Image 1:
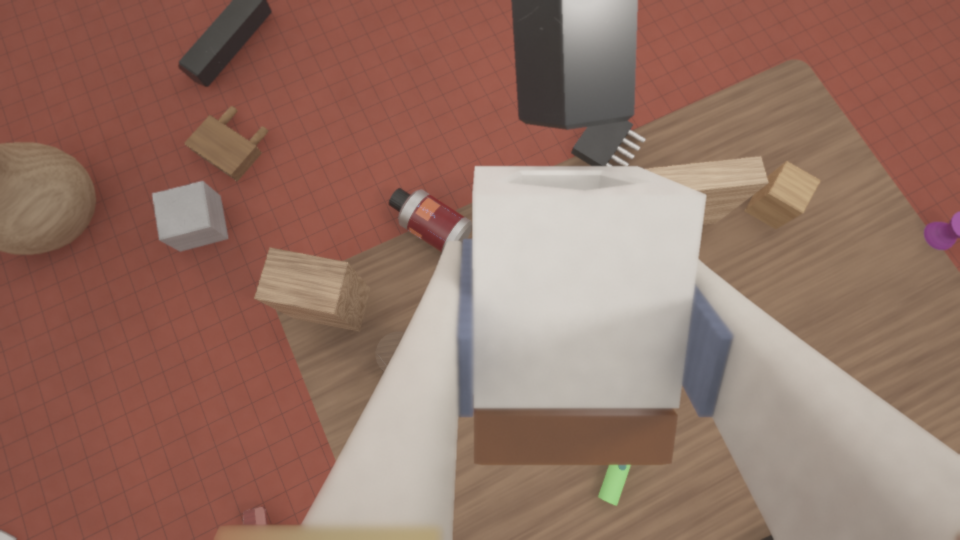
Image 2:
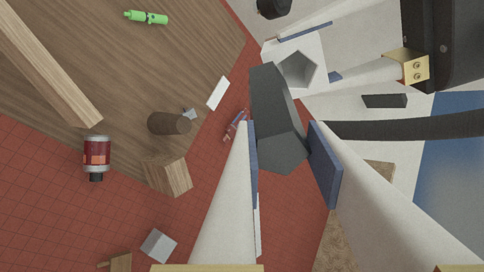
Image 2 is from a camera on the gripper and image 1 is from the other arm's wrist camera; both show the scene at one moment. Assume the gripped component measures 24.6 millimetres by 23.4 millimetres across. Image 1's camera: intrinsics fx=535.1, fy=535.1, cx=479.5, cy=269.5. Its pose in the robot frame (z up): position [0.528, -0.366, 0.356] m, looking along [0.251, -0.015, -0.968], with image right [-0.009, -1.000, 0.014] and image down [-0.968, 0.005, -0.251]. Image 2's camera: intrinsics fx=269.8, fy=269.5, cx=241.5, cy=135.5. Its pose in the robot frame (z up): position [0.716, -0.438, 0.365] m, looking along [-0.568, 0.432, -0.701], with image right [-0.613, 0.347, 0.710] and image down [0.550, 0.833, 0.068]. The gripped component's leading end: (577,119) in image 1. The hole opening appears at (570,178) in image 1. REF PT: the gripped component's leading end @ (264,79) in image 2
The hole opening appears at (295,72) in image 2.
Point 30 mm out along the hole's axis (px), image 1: (578,3)
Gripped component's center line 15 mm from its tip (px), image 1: (576,45)
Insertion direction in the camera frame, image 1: [0.00, 0.95, 0.30]
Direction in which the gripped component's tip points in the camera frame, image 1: [0.09, 0.91, 0.42]
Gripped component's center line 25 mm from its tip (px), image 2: (268,95)
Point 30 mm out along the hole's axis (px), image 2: (297,87)
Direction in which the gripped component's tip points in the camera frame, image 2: [0.00, -0.55, 0.84]
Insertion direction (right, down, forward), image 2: [0.14, -0.50, 0.85]
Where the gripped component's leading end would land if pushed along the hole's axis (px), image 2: (266,74)
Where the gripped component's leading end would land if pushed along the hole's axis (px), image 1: (575,166)
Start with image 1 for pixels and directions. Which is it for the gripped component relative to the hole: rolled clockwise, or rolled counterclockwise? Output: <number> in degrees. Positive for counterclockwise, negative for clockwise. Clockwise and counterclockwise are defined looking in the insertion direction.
-20
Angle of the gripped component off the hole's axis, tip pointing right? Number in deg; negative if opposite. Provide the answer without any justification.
+4
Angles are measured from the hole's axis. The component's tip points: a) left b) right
b
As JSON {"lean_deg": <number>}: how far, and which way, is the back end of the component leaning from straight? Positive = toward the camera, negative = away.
{"lean_deg": 8}
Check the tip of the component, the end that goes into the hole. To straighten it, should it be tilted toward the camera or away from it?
Toward the camera
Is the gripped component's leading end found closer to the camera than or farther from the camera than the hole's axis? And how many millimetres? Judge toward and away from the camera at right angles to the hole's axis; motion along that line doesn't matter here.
20 mm farther
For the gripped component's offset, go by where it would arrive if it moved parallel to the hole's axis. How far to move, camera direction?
20 mm toward the camera.
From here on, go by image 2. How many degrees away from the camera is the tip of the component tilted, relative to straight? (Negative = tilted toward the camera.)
-3°
